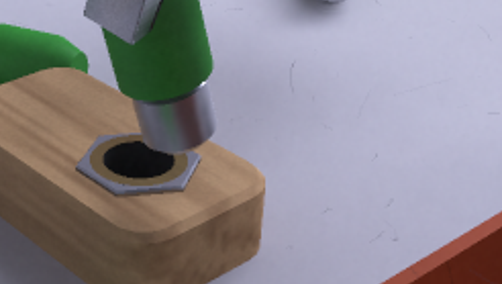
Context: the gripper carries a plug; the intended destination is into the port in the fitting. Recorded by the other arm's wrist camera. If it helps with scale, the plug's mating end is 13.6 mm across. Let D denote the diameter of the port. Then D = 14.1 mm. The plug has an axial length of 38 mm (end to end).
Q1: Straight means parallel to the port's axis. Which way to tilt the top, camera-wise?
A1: Away from the camera.

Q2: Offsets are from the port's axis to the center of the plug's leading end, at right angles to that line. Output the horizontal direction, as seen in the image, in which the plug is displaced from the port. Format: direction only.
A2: right

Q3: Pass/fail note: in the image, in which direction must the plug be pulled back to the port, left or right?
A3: Left

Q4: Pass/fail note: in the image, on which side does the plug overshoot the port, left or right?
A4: Right

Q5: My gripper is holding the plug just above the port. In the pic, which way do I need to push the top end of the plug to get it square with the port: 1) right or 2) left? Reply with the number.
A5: 1

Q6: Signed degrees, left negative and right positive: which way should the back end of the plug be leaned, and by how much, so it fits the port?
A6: +14.1°

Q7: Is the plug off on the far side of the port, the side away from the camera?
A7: No

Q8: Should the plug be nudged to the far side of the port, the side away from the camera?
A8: Yes
